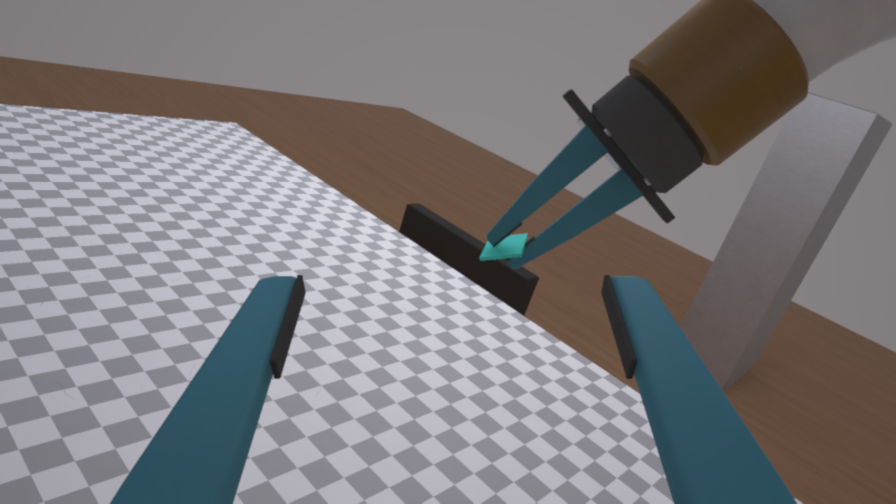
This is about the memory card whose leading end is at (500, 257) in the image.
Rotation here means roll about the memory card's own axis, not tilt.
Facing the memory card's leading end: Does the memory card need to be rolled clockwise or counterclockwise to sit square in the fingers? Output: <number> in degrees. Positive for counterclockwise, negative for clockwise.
31.0

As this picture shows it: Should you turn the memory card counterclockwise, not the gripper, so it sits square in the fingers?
Yes
